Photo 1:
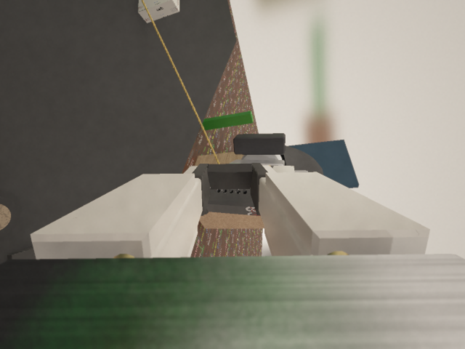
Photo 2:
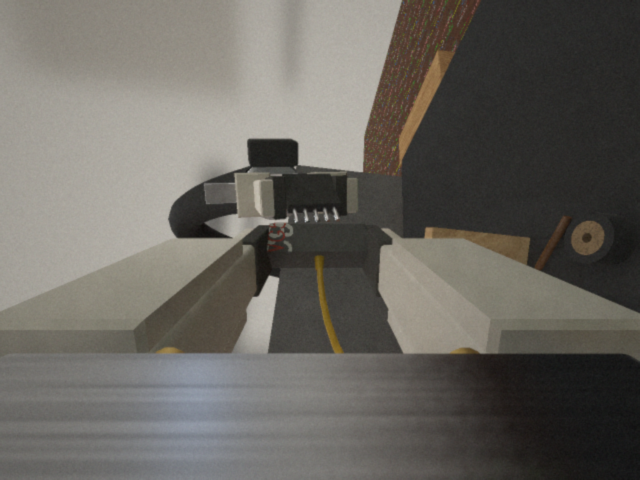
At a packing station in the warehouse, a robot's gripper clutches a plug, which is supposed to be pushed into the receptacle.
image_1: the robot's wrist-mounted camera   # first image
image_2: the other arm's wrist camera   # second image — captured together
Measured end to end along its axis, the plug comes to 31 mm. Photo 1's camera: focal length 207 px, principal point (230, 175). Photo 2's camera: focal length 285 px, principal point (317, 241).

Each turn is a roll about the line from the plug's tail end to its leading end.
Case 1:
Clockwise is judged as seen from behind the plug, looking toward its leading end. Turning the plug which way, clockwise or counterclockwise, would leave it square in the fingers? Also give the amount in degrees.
0.0°
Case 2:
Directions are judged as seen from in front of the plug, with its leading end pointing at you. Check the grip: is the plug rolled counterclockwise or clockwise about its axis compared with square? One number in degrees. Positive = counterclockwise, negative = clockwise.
0.0
